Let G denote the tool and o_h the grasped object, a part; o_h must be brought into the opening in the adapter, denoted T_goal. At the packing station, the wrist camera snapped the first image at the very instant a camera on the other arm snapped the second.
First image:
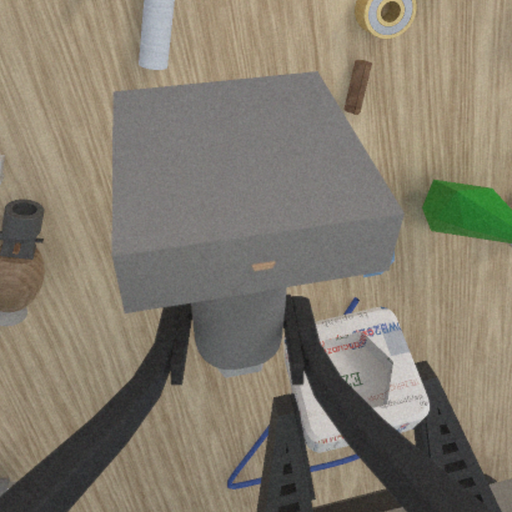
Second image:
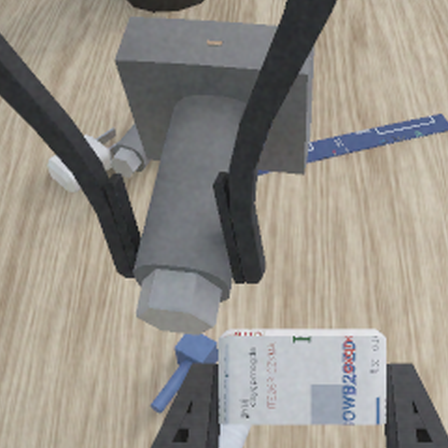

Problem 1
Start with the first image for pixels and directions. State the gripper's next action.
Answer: Swing the part's rear end 4.4° left and 14.9° toward the bottom of the picture, pivoting on its tip. Shift the part 27.4 mm right and 5.1 mm toward the bottom of the picture. Then push it straight in.
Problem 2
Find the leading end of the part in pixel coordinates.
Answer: (237, 346)
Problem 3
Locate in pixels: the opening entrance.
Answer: (354, 371)
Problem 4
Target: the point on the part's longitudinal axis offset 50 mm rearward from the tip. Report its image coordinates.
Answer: (237, 195)
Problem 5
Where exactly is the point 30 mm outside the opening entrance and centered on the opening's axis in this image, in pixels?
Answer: (370, 331)
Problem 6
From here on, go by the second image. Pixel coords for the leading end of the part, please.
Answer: (174, 322)
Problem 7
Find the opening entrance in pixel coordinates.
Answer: (302, 334)
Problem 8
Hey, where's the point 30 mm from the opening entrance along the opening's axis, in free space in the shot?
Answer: (302, 177)
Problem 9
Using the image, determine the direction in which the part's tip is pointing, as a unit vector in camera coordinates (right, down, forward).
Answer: [-0.13, 0.94, -0.32]
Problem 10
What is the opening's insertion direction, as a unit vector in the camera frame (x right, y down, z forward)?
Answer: [0.00, 1.00, -0.08]
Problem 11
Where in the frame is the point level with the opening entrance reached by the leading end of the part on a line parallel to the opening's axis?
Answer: (174, 338)
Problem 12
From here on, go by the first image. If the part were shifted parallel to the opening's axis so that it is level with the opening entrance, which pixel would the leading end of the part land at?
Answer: (238, 350)
